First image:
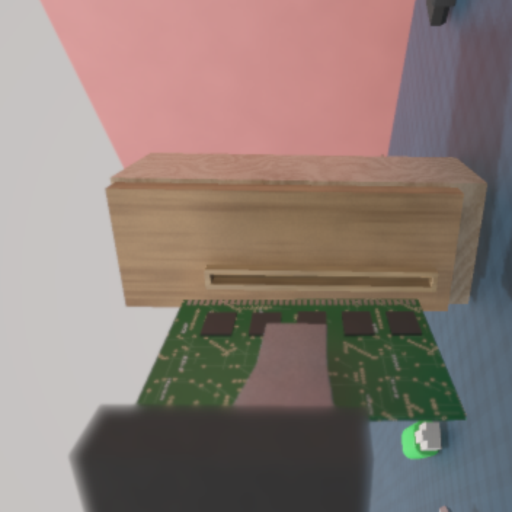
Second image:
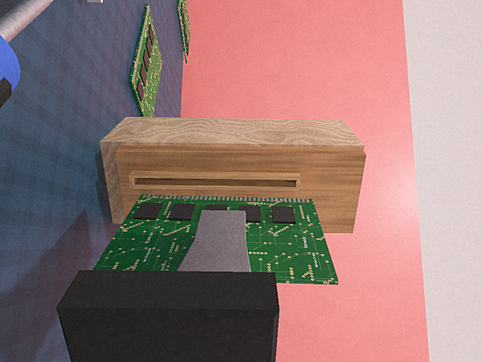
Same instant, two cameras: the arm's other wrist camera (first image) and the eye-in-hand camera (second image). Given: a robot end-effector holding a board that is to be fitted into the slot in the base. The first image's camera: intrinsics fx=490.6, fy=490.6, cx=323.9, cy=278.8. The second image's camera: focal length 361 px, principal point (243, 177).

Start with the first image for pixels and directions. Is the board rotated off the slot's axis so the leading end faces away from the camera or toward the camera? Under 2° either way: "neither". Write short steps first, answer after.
If it were straight, the board would be seen about 28° from end-on
It's seen about 29° from end-on
Its tail end leans 29 - 28 = 1° away from the camera, so its leading end points toward the camera
Answer: neither

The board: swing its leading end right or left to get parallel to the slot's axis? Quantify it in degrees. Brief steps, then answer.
Leading end at (301, 301)
10 mm back along its center line: (301, 316)
If it were straight, that would be at (300, 315)
The difference has a component of 1.0 px right
At about 3.16 px/mm, that's 1.0 / 3.16 = 0.3 mm
Its tail end leans asin(0.3 / 10) = 2° that way, so its leading end points left
Answer: Right, 2°

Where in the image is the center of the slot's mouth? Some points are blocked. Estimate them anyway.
(321, 281)

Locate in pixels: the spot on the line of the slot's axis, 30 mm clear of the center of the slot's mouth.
(320, 322)

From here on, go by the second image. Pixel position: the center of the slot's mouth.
(214, 182)

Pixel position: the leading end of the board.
(226, 197)

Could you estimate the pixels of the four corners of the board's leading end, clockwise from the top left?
(145, 194), (308, 198), (308, 201), (145, 197)

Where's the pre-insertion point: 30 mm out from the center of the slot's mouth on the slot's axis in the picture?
(209, 213)

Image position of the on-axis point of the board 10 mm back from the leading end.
(224, 208)

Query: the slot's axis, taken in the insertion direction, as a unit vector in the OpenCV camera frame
[0.00, -0.43, 0.90]

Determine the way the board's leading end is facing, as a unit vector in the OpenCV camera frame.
[0.03, -0.40, 0.92]

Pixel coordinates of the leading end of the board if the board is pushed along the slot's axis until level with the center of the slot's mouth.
(227, 182)

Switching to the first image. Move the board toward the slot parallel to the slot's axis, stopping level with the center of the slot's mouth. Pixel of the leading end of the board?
(303, 280)
